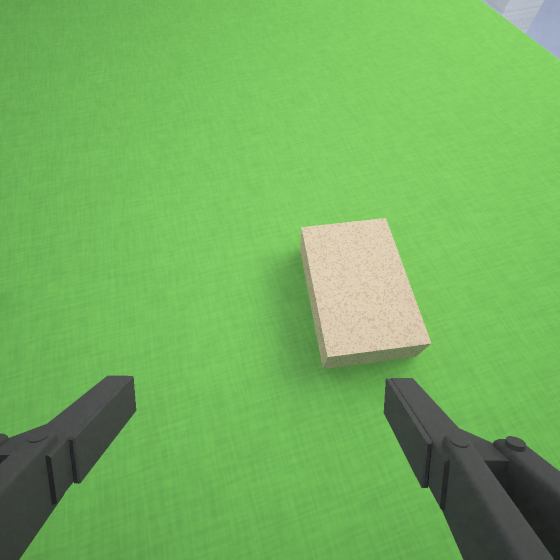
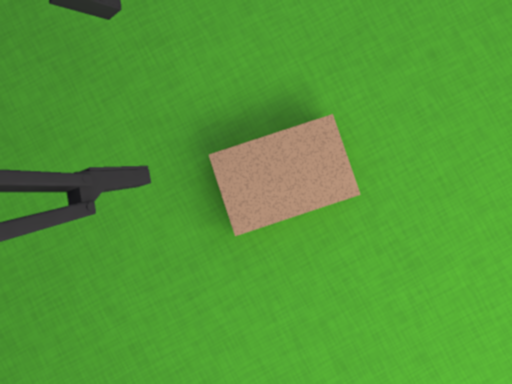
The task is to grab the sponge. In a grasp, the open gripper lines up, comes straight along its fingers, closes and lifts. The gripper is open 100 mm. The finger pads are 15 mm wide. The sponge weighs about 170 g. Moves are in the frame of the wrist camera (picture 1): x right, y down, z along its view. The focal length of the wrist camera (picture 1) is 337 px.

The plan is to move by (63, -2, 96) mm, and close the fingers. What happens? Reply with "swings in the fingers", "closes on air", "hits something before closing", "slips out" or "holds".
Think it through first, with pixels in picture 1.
Open fingertips: (287, 342) and (433, 343)
Their height above the table: 18 mm
Way in: clear.
The fingers overlap it by 17 mm from their tips.
Width at the pads: 68 mm
Once gripped, the pads press on it head-on.
Weight: about 170 g
Center of mass: (356, 289)
The pads can hold that.
Answer: holds

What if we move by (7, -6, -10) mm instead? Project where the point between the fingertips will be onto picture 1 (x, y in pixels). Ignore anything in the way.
(277, 388)

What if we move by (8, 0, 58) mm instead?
(278, 360)

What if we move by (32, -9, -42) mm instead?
(366, 412)

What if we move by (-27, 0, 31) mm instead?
(208, 373)
